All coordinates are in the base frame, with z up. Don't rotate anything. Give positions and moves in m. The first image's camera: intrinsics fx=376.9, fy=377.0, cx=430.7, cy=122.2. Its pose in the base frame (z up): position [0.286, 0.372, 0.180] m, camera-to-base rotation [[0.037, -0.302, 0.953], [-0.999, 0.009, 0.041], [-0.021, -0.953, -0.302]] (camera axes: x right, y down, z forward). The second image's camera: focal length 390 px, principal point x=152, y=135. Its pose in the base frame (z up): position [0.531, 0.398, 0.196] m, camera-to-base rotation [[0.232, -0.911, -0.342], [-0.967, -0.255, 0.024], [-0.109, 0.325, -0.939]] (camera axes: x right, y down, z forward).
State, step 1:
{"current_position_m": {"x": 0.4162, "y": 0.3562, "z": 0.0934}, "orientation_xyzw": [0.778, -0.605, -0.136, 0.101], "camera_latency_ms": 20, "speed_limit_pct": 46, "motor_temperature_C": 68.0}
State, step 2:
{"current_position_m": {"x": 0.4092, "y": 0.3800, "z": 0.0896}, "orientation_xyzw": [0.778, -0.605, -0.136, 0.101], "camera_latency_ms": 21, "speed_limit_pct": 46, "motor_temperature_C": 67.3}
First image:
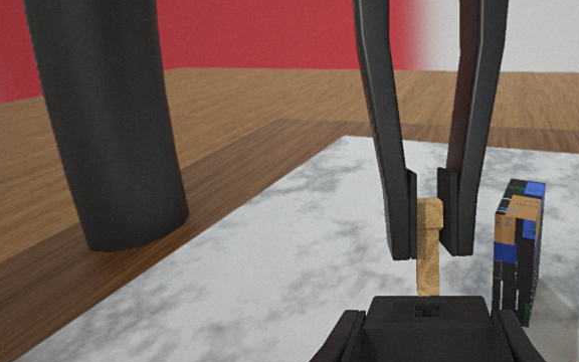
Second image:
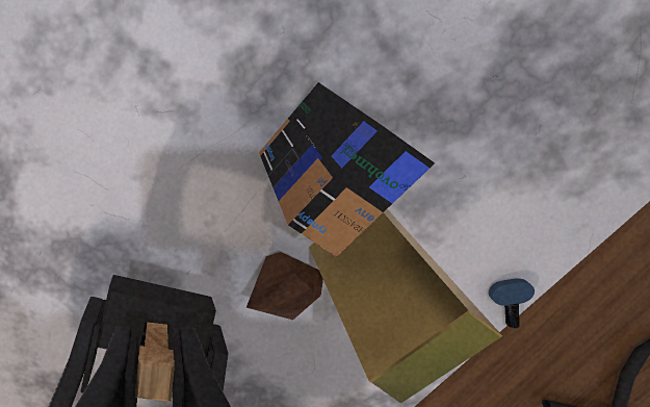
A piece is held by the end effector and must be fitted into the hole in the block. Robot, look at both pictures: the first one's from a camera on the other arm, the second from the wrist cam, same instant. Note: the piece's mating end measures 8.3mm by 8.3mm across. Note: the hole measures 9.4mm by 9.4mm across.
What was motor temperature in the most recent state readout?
67.3 C

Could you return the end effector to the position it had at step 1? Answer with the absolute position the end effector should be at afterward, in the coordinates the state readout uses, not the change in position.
{"x": 0.4162, "y": 0.3562, "z": 0.0934}

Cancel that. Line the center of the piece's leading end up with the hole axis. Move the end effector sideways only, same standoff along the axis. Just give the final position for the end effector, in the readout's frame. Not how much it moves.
{"x": 0.4056, "y": 0.3801, "z": 0.0910}
